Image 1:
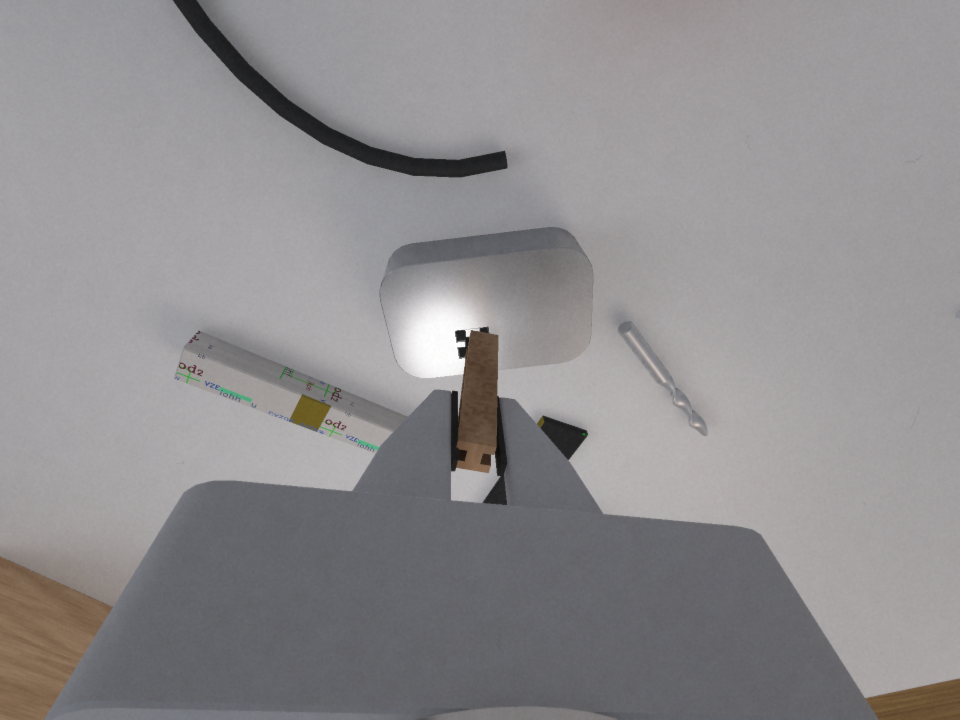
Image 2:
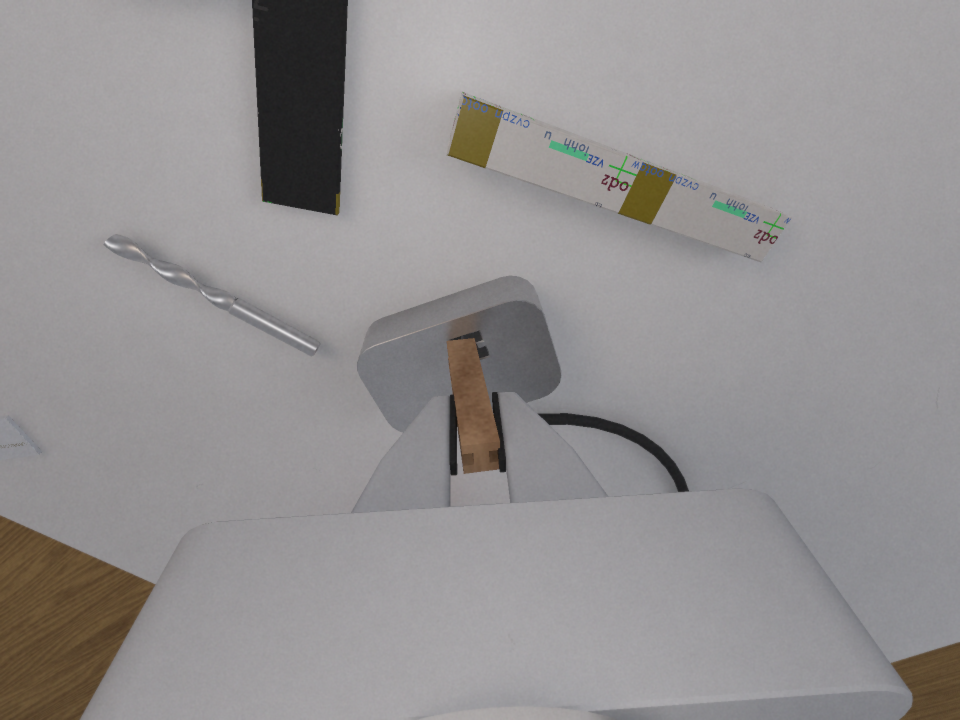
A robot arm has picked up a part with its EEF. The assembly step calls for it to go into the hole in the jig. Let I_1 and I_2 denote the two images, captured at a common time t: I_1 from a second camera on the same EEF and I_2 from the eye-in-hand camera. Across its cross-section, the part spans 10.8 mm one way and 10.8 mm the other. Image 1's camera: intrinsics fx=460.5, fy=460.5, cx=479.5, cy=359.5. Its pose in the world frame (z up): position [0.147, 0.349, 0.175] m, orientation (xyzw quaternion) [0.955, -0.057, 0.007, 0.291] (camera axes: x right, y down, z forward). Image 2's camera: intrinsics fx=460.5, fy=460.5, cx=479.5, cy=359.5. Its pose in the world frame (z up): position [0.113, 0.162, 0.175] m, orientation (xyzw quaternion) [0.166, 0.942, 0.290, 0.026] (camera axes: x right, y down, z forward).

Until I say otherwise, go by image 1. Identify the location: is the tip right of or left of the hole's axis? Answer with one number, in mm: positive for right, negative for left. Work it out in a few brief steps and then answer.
Tip at (481, 344), hole at (473, 343)
Gap along the axis ≈ 0.8 mm
Pushed straight in, it lands at (481, 343)
Its miss has a component of 8.5 px right
Scale that way ≈ 2.57 px/mm
Offset = 8.5 / 2.57 = 3.3 mm
So: 3.3
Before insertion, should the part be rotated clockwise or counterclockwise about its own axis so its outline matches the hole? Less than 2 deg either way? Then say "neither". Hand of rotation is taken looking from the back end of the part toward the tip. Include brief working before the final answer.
Across its tip, its midline runs from (468, 341) to (495, 346)
Matched to the hole, that would run from (468, 345) to (495, 343)
So it's rolled about 17° clockwise
So: counterclockwise
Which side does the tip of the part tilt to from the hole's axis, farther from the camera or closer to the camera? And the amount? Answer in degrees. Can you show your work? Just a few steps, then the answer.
If it were straight, the part would be seen about 32° from end-on
It's seen about 33° from end-on
Its back end leans 33 - 32 = 1° farther from the camera, so its tip points closer to the camera
So: 1 deg closer
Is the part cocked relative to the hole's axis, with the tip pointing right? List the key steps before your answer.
Tip at (481, 344)
50 mm back along its center line: (475, 434)
If it were straight, that would be at (490, 432)
The difference has a component of 15.1 px left
At about 3.36 px/mm, that's 15.1 / 3.36 = 4.5 mm
Its back end leans asin(4.5 / 50) = 5° that way, so its tip points right
So: yes
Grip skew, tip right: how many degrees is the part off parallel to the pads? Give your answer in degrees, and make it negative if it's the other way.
5
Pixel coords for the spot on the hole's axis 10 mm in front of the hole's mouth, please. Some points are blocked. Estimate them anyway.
(474, 357)
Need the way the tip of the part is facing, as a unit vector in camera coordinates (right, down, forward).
[0.04, -0.57, 0.82]
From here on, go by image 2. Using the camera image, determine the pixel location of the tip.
(461, 351)
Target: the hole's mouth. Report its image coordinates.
(469, 348)
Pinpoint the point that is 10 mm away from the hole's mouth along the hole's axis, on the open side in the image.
(470, 362)
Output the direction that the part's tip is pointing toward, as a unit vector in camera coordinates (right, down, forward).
[-0.13, -0.52, 0.84]
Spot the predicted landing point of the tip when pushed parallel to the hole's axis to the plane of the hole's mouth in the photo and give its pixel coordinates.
(461, 350)
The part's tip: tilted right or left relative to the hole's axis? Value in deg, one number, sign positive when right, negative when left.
-5
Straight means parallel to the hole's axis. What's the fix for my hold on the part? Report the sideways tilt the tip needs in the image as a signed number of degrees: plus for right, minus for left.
5°
